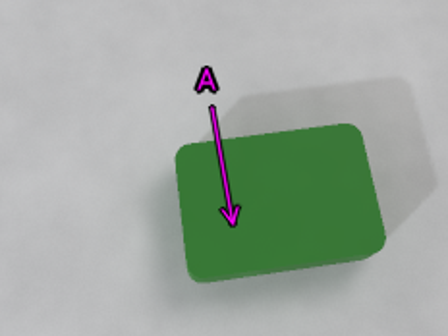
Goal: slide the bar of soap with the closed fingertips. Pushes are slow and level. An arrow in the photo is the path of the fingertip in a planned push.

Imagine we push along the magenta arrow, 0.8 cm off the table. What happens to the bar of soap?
It slides, and turns counterclockwise by about 35° (seen from above).
